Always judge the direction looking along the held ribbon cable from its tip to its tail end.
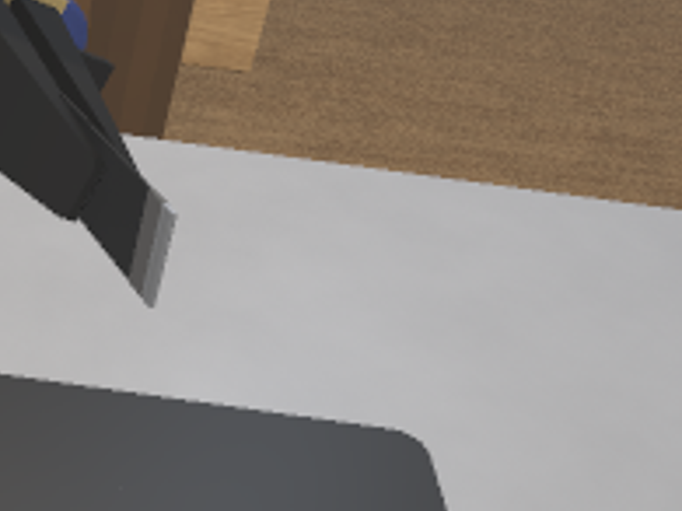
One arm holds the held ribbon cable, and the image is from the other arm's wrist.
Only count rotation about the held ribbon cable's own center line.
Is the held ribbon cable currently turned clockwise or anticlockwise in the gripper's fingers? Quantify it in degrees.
23 degrees anticlockwise

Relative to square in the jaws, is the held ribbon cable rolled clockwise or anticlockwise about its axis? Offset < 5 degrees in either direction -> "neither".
Anticlockwise
